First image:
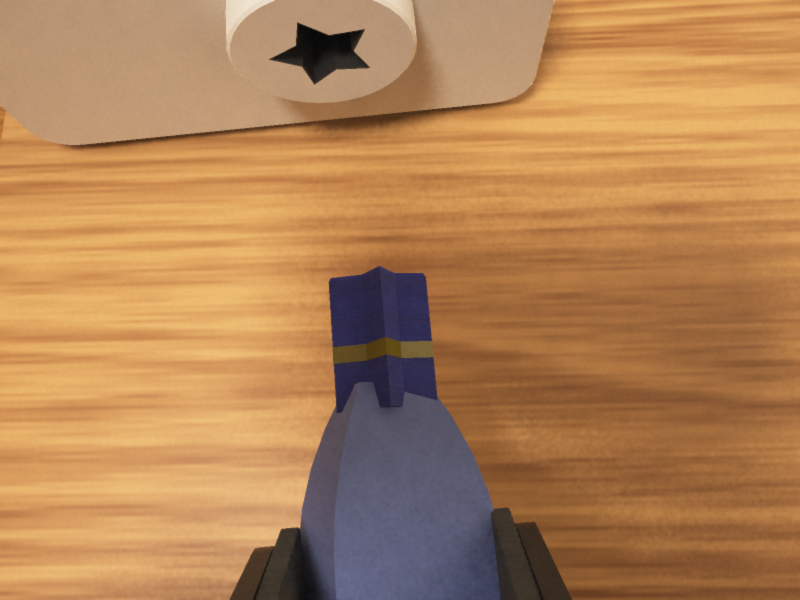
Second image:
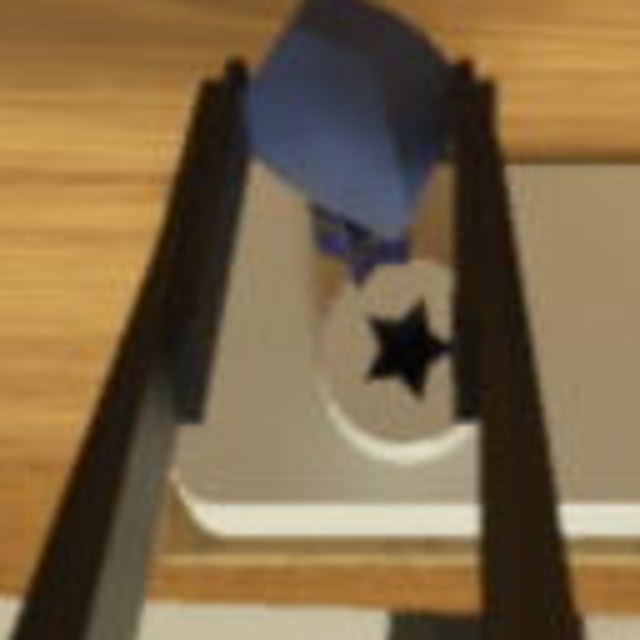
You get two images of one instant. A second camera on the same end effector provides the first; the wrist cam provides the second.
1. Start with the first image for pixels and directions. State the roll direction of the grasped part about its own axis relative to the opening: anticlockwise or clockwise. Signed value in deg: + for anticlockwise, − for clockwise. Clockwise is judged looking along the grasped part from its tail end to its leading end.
-25
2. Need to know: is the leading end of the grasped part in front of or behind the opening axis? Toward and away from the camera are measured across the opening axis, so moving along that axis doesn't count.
Behind
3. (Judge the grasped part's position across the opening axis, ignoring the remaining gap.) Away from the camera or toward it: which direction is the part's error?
Away from the camera.
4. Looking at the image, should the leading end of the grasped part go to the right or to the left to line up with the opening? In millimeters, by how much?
4.3 mm left
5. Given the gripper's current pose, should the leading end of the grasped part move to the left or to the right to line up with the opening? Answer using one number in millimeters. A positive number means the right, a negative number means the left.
-4.3
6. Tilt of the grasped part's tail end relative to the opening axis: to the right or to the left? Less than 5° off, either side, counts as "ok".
ok
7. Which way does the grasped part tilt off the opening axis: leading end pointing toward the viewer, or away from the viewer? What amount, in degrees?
2° toward
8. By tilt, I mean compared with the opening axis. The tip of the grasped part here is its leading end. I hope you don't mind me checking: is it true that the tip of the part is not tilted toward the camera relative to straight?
No
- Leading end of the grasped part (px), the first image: (376, 279)
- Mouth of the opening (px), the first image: (323, 53)
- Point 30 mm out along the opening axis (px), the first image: (339, 278)
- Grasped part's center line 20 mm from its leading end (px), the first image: (389, 448)
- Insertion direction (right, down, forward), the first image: [-0.09, -0.96, 0.27]
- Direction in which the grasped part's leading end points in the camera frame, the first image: [-0.08, -0.97, 0.24]
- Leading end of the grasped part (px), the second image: (365, 243)
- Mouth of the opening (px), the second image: (407, 348)
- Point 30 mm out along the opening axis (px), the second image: (399, 268)
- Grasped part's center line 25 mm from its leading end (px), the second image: (356, 148)
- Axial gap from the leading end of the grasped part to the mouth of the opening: 29.6 mm
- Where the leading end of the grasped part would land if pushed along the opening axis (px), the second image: (377, 324)
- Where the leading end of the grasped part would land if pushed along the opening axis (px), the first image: (357, 64)
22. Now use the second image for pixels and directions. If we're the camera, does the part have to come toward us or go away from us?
toward us
